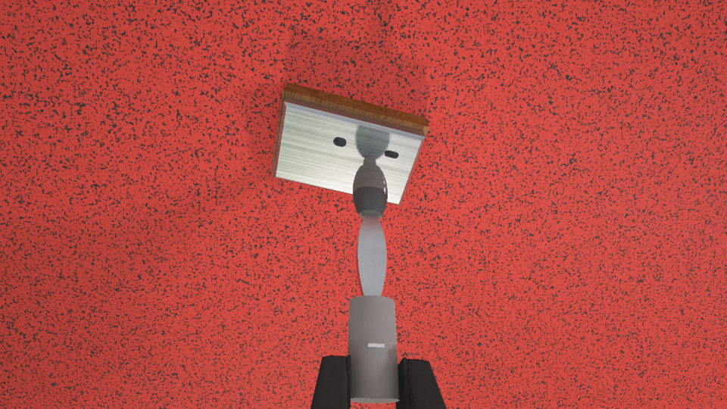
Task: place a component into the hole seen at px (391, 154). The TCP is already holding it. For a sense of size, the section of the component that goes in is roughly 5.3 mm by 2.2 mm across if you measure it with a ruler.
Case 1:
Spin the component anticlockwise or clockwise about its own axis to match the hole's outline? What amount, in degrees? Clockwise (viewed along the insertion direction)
6° clockwise

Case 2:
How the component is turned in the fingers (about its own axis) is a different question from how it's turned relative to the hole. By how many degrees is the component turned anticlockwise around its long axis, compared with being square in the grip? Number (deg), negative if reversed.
0

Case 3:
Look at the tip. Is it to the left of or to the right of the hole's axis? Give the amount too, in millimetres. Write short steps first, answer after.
Tip at [369, 158], hole at [391, 154]
Gap along the axis ≈ 0.5 mm
Pushed straight in, it lands at [369, 157]
Its miss has a component of 22.0 px to the left
Scale that way ≈ 2.44 px/mm
Offset = 22.0 / 2.44 = 9.0 mm
Answer: 9.0 mm left

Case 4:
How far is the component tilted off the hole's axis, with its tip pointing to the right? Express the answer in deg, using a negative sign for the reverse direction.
+2

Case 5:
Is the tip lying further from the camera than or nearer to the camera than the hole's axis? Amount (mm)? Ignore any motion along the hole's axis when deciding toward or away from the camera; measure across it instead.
0.5 mm further

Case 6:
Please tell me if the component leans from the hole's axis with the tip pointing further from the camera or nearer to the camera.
nearer

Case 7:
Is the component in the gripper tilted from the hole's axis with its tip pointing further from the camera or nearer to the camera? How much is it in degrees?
23° nearer
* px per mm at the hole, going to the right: 2.5
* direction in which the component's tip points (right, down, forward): [0.00, -0.83, 0.56]
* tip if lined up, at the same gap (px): [391, 154]
